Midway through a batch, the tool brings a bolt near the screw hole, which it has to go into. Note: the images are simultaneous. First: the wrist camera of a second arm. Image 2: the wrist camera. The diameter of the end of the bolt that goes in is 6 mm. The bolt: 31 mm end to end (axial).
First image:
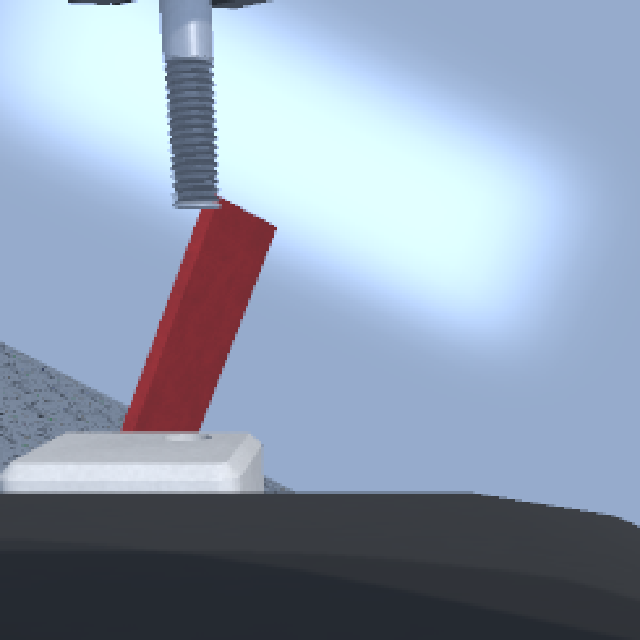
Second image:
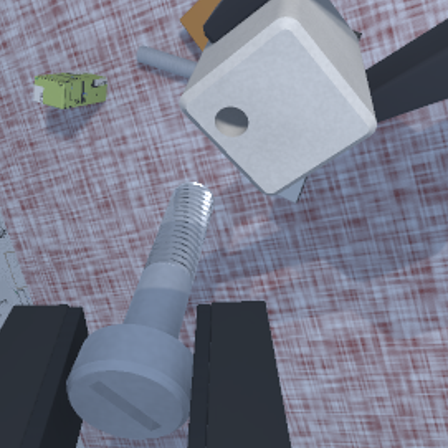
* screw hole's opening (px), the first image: [186, 437]
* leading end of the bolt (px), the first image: [197, 207]
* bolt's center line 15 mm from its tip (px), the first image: [188, 69]
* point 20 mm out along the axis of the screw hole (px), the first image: [176, 275]
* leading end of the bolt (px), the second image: [193, 198]
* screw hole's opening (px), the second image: [231, 122]
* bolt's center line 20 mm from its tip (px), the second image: [157, 309]
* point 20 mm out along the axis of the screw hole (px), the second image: [215, 182]
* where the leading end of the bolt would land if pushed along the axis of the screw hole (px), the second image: [221, 109]
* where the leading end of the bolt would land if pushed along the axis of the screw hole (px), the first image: [209, 437]
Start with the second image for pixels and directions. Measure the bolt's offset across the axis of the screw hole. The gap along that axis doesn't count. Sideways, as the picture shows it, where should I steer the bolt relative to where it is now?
Further right
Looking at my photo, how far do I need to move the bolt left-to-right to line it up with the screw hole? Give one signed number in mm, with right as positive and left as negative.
+2.3 mm
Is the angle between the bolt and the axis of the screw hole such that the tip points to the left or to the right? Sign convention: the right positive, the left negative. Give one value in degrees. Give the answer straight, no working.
0
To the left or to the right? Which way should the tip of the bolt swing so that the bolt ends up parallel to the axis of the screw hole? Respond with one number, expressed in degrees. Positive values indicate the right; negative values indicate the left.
0
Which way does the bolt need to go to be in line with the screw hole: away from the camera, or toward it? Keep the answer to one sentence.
It needs to go away from the camera.
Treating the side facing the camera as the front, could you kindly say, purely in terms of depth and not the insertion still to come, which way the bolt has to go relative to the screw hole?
Toward the back
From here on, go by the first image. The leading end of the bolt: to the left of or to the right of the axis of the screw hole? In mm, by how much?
2.9 mm right
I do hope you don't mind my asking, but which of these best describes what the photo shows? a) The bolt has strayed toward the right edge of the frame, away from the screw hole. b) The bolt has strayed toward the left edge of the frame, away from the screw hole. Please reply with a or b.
a
